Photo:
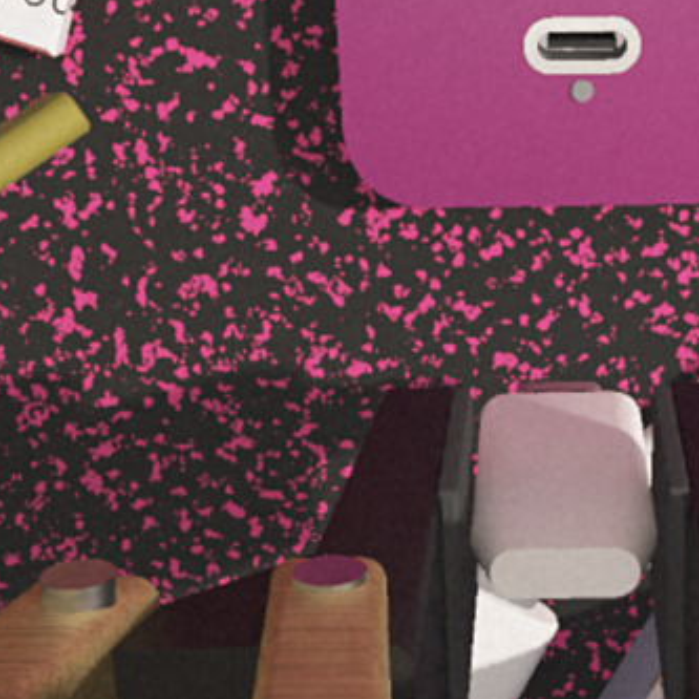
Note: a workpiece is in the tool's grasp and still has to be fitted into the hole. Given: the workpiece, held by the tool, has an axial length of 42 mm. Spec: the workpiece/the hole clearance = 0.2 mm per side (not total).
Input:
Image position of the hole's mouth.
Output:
(582, 45)

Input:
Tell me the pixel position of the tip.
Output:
(559, 393)

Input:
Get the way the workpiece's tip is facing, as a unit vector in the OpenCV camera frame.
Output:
[0.01, -0.36, 0.93]

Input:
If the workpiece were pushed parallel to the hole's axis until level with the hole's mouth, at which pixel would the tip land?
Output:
(559, 371)

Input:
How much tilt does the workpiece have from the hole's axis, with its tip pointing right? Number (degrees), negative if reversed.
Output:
0

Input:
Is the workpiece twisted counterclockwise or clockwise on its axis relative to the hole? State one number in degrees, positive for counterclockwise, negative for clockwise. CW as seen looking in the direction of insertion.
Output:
0

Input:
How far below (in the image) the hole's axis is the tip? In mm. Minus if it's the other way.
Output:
+32

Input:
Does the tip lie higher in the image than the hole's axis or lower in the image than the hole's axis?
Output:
Lower

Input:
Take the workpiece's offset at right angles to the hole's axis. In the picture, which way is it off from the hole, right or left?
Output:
left

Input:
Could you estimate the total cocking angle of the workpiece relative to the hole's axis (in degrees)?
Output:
0°
